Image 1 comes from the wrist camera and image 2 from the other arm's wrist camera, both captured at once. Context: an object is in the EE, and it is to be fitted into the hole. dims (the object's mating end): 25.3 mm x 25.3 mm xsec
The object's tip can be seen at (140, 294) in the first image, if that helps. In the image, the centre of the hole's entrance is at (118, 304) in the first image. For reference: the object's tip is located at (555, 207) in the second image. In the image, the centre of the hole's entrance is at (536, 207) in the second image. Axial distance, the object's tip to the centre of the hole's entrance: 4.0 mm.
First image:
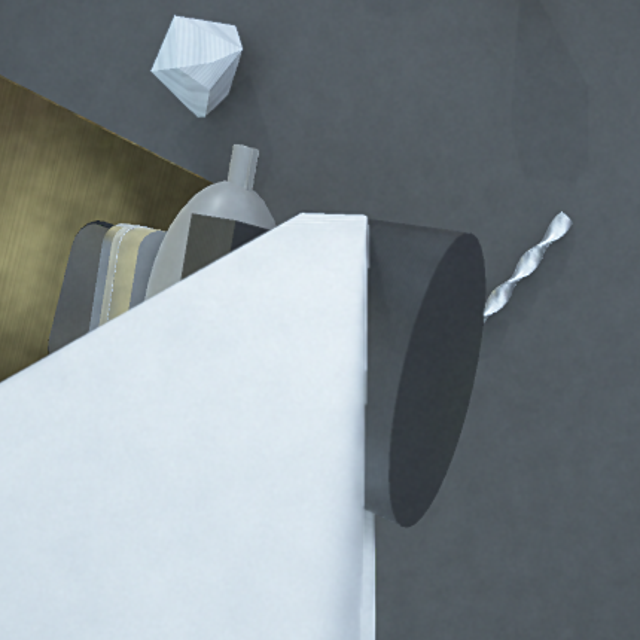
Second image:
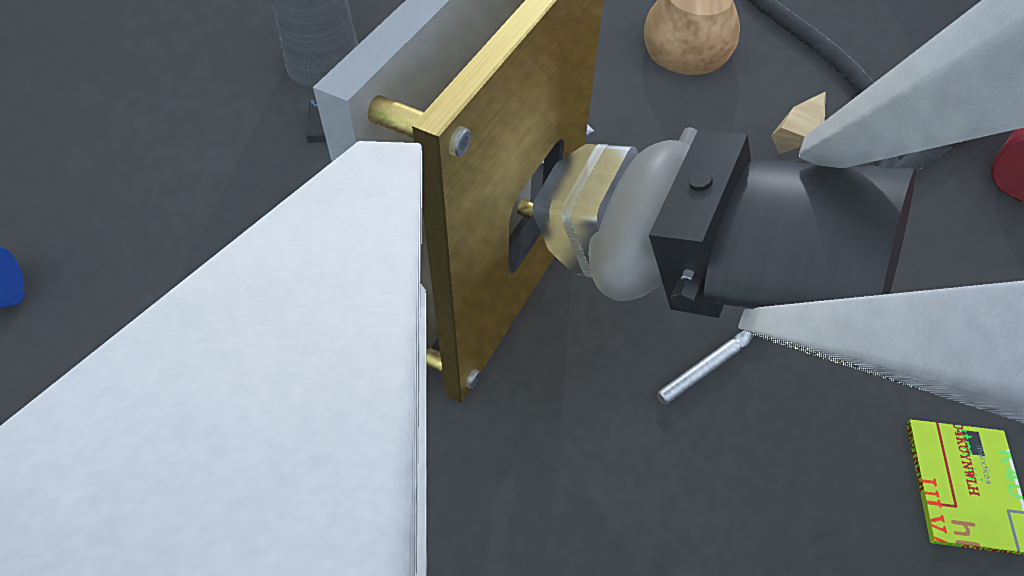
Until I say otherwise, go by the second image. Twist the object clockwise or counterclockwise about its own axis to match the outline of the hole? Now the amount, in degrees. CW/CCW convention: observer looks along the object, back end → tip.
5 degrees clockwise
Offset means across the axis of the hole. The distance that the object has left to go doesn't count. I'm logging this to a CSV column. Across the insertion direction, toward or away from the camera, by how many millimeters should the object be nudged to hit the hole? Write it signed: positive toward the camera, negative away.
2
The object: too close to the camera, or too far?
Too far
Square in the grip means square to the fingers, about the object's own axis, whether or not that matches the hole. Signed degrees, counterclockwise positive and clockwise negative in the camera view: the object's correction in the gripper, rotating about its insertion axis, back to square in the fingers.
24°
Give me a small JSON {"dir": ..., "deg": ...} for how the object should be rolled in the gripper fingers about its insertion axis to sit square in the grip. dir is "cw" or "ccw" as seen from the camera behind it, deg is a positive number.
{"dir": "ccw", "deg": 24}
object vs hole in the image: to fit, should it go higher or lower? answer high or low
low
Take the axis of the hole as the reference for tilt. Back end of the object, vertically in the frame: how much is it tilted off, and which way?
14°, up
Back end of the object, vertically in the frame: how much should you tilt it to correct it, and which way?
14°, down
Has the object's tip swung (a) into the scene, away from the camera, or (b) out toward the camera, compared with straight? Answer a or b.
a
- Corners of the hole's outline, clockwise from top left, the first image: (82, 218), (181, 251), (149, 376), (45, 367)
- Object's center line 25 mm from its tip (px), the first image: (213, 316)
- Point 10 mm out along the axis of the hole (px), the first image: (159, 317)
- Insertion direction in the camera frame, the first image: [-0.92, -0.29, 0.28]
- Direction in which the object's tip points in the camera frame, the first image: [-0.77, -0.25, 0.59]
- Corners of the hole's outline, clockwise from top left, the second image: (564, 133), (556, 208), (509, 278), (511, 207)
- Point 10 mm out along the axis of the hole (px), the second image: (572, 222)
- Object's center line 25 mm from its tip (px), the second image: (647, 217)
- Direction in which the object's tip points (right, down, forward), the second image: [-0.84, -0.15, 0.52]
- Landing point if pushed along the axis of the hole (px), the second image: (541, 201)
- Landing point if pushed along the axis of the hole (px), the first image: (124, 289)
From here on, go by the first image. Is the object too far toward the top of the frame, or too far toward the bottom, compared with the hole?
Too far toward the top
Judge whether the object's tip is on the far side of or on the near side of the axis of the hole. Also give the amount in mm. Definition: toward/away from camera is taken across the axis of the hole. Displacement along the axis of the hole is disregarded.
0 mm
